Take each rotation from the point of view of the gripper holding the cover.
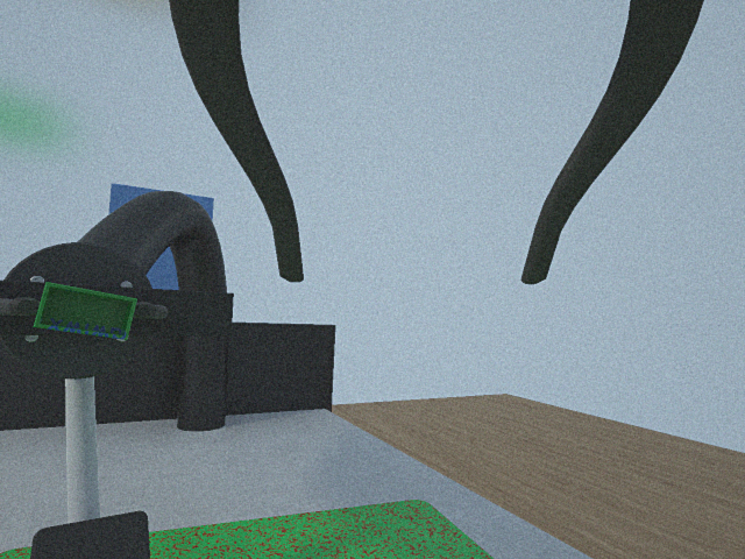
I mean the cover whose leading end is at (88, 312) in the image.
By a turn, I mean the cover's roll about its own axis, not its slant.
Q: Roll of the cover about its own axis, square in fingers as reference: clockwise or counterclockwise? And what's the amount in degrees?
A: 8.8° counterclockwise
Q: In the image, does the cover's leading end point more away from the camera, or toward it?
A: Toward
